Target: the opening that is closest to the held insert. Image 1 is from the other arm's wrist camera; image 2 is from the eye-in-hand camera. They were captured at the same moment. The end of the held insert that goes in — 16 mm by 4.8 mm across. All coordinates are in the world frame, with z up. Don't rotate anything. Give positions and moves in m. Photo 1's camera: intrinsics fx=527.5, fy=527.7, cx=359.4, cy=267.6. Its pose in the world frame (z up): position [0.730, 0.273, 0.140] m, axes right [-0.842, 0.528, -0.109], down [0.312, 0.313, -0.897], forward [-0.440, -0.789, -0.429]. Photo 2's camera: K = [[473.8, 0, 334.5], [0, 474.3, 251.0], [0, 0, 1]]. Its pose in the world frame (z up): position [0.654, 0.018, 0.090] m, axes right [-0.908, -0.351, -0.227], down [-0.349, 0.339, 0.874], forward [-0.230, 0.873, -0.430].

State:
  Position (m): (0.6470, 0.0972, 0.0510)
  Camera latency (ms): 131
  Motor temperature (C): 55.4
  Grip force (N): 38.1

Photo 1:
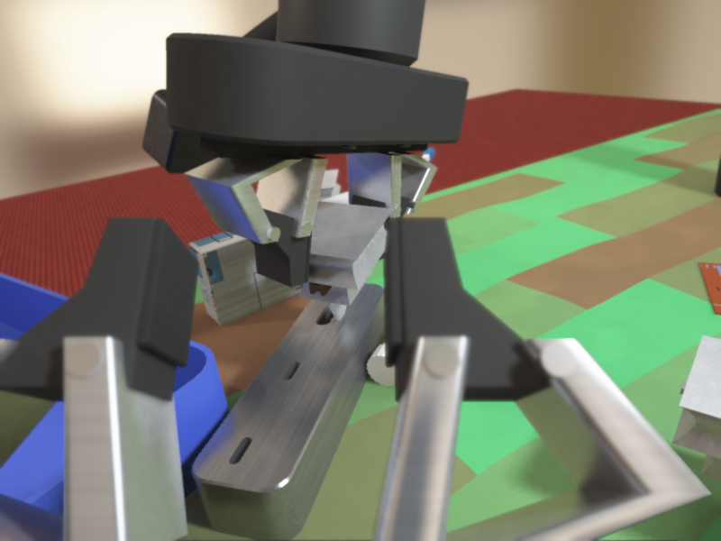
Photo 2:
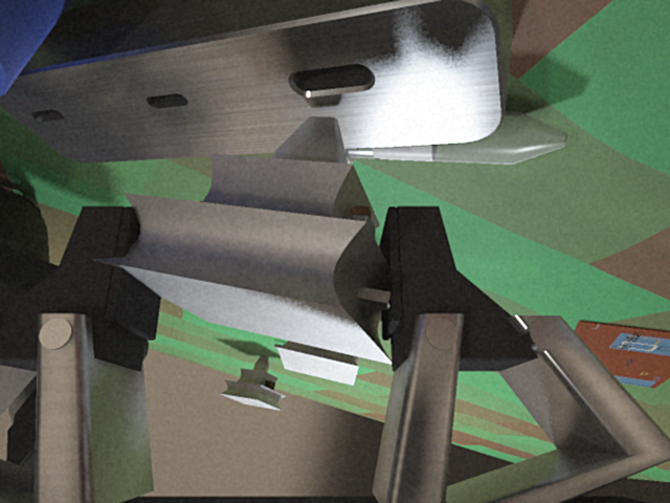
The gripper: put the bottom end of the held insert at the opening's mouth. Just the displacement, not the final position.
(0.0020, -0.0086, -0.0021)
